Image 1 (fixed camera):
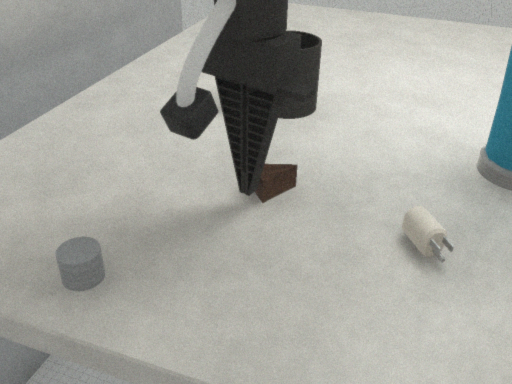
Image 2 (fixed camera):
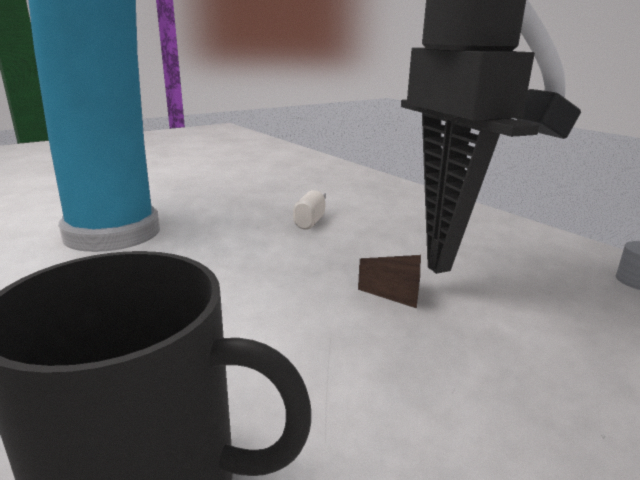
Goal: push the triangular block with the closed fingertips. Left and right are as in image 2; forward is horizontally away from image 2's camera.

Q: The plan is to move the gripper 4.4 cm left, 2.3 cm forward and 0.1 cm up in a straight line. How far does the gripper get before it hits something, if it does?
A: About 0.7 cm
